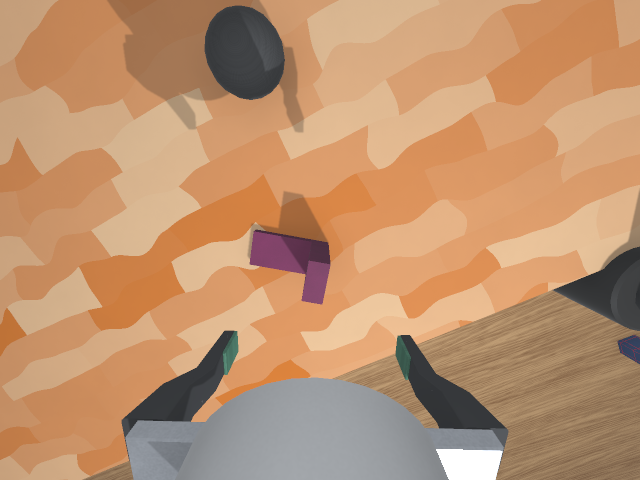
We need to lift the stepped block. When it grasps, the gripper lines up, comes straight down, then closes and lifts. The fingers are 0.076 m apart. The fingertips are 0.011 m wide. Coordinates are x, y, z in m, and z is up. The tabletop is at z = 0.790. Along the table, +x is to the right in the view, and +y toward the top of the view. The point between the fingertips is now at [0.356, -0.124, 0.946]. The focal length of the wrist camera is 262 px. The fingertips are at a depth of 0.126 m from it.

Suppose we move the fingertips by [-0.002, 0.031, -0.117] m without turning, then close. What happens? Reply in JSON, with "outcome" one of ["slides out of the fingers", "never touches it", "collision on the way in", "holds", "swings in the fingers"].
{"outcome": "never touches it"}
